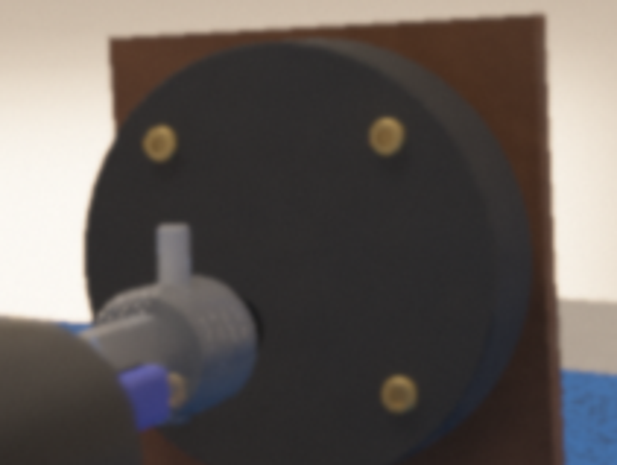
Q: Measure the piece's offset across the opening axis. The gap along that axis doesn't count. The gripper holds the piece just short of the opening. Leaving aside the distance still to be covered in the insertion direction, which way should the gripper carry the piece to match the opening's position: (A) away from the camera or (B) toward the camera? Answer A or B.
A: A
